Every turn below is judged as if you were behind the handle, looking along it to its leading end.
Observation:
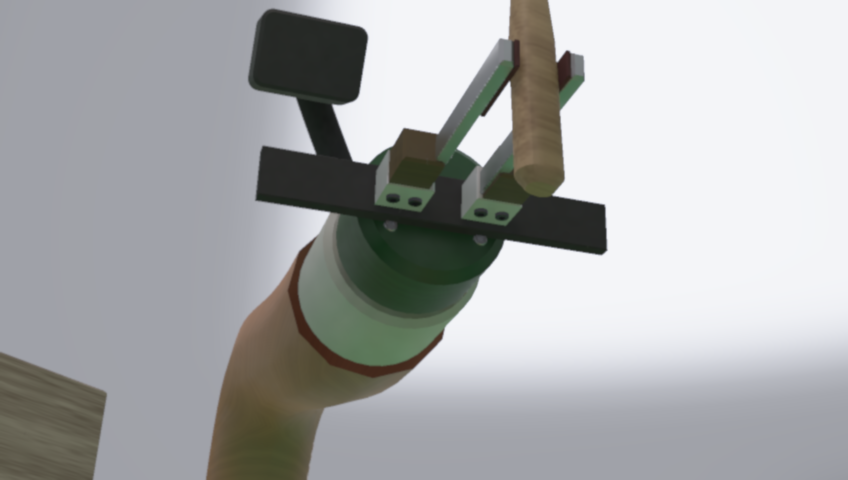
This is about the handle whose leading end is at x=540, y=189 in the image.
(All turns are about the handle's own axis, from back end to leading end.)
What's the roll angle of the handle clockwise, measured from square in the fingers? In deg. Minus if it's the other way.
-13
